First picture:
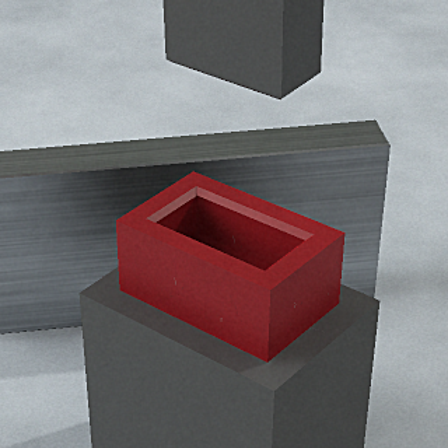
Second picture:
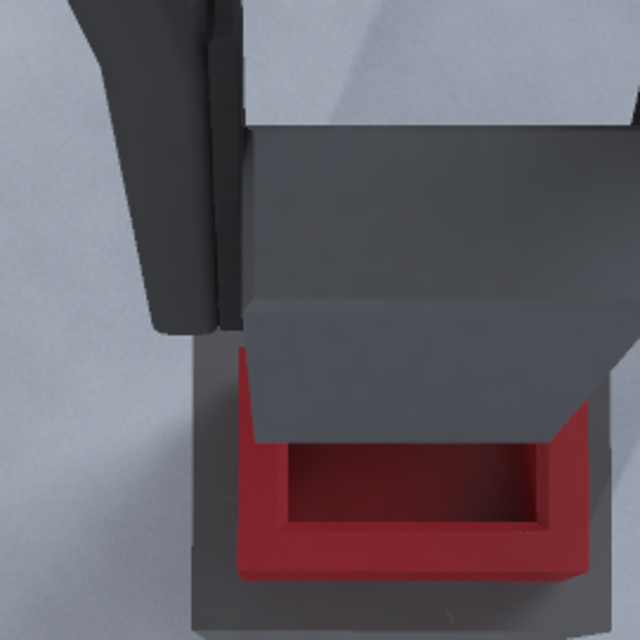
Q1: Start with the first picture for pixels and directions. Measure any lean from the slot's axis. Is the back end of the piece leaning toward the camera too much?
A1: Yes
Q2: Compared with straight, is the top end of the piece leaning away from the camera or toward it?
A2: Toward
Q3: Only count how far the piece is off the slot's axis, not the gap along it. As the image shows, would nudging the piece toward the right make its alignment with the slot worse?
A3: Yes
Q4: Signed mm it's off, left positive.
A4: -2.4 mm
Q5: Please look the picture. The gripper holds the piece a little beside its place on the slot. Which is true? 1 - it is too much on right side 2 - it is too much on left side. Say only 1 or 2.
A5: 1
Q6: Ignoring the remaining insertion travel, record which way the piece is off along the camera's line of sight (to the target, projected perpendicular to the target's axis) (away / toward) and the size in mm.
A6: Toward, 4.9 mm
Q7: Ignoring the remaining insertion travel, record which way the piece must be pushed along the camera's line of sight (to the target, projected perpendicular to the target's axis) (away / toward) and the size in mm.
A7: Away, 4.9 mm
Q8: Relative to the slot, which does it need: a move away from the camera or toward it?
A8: away
